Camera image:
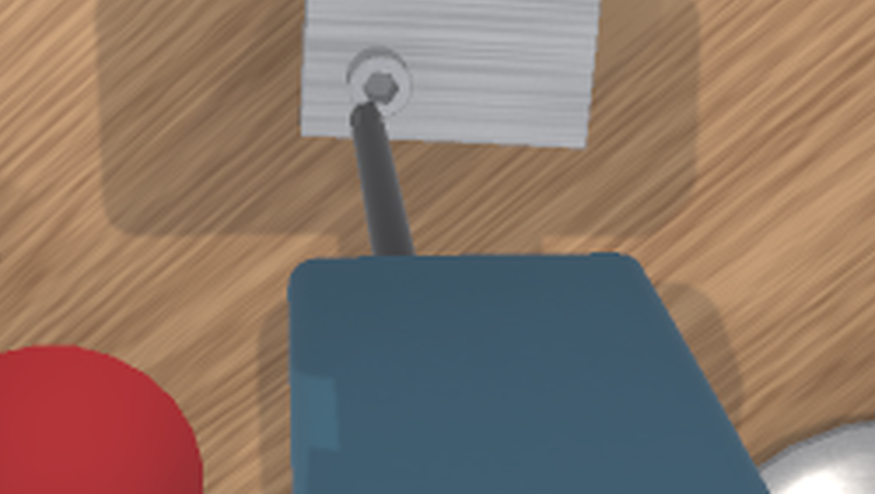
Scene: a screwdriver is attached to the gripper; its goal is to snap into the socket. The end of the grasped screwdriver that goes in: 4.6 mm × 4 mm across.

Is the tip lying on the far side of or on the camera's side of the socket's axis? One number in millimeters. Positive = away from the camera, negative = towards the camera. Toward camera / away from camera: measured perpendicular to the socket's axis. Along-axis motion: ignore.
1.4

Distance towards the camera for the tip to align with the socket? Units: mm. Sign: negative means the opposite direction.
1.4

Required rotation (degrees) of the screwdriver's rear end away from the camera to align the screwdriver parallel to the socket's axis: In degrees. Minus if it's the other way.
0
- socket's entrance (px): (380, 88)
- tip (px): (365, 115)
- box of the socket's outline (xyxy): [363, 72, 398, 104]
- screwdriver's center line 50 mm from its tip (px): (391, 244)
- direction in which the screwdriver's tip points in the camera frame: [-0.01, -0.43, 0.90]
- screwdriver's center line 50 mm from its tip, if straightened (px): (391, 244)
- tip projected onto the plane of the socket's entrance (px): (363, 102)
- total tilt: 0°
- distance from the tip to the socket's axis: 3.2 mm
